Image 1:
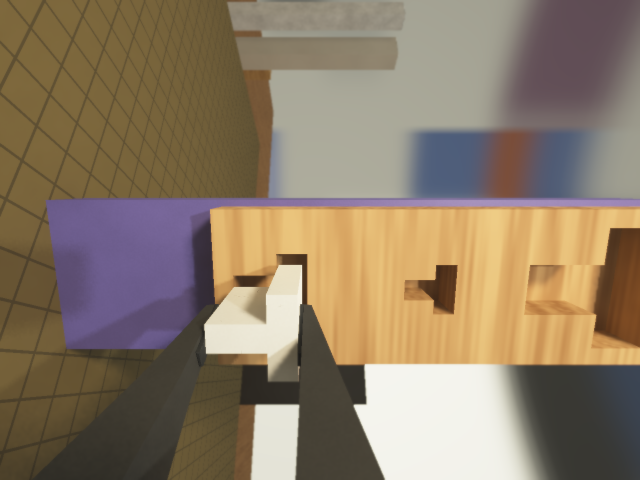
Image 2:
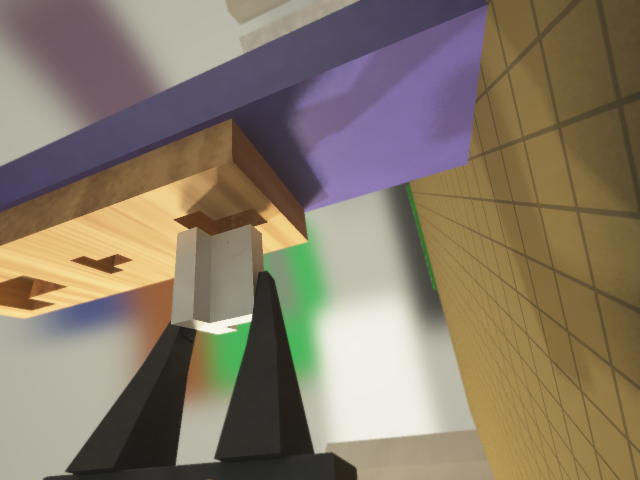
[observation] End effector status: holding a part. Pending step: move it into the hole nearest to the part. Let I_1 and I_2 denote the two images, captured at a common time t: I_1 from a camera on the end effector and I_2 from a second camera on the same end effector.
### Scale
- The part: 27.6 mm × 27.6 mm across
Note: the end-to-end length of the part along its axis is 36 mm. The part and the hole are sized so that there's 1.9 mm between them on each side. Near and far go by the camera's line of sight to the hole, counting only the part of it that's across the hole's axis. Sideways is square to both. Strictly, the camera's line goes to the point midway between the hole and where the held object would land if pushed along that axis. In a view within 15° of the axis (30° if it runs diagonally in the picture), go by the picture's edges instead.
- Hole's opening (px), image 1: [270, 290]
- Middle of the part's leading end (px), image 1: [268, 297]
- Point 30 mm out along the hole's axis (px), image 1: [259, 318]
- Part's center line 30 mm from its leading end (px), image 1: [255, 330]
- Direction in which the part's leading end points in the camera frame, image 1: [0.00, -0.17, 0.99]
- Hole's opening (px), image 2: [228, 225]
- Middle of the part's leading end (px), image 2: [227, 237]
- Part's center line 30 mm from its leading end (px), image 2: [227, 307]
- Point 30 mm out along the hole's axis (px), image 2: [228, 292]
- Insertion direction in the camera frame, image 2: [-0.12, -0.89, 0.44]
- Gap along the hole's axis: 6.3 mm
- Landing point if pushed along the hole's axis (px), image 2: [227, 224]
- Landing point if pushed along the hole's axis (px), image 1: [270, 292]
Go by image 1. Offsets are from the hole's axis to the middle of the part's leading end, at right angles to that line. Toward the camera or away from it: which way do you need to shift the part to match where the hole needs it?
Toward
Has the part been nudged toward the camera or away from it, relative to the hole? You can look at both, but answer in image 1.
Away from it
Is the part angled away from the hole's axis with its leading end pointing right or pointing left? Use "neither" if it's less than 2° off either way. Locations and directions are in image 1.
neither
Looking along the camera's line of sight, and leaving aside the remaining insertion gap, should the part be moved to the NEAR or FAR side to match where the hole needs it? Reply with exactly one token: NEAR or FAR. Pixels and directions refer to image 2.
FAR
